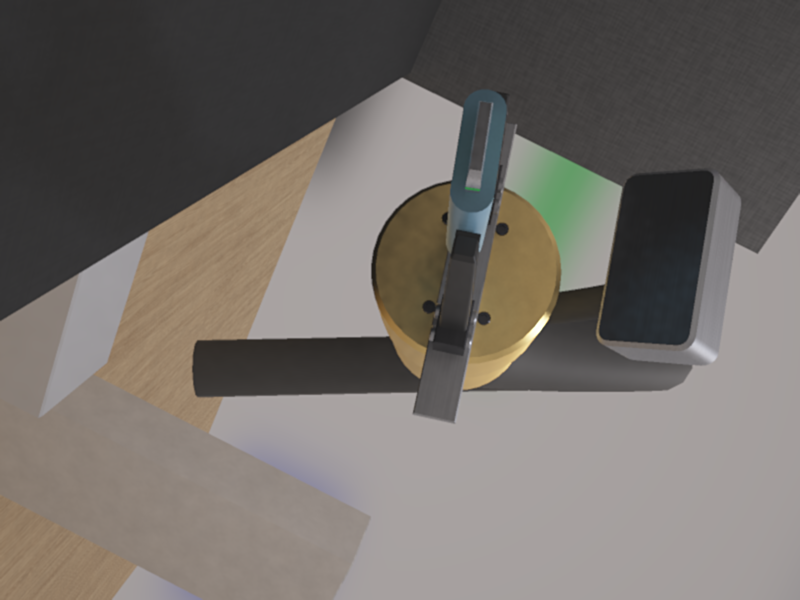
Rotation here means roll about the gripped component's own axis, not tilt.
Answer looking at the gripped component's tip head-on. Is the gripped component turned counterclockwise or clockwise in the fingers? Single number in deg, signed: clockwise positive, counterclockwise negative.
-3
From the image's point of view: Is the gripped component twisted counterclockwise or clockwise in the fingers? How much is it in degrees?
3° counterclockwise
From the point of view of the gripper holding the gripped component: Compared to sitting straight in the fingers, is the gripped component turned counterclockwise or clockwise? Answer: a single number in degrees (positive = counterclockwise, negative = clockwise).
-3
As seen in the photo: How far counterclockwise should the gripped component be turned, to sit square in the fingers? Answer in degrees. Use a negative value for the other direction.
-3
